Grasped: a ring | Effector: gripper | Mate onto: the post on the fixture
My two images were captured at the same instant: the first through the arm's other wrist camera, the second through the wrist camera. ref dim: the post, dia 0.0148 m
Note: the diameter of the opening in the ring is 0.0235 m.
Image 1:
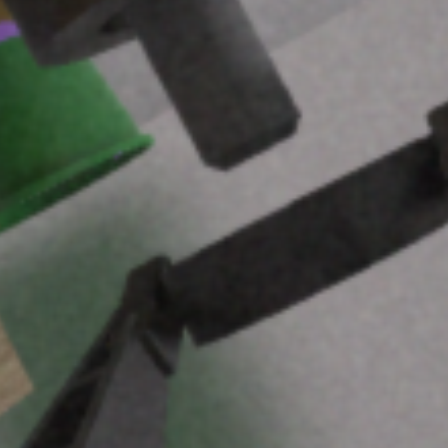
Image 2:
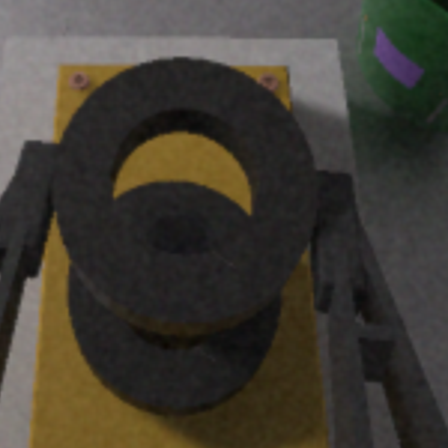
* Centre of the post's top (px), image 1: (260, 153)
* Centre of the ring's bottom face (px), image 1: (294, 203)
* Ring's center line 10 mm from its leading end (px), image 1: (328, 268)
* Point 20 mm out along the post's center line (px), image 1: (331, 285)
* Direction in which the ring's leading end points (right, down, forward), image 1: [-0.45, -0.88, 0.14]
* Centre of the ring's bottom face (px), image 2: (182, 199)
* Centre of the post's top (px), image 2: (177, 244)
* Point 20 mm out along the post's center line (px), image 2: (181, 204)
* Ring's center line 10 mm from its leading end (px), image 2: (184, 180)
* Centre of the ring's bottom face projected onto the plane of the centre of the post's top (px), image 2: (180, 216)
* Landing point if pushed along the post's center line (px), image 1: (266, 150)
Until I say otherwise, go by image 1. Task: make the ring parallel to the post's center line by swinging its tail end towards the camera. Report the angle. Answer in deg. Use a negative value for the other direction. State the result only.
-3.1
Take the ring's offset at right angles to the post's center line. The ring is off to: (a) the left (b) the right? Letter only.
b
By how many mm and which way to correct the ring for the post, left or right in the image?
0.9 mm left
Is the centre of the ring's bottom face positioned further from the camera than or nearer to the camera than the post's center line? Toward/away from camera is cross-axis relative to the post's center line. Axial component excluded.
Further
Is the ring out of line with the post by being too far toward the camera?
No
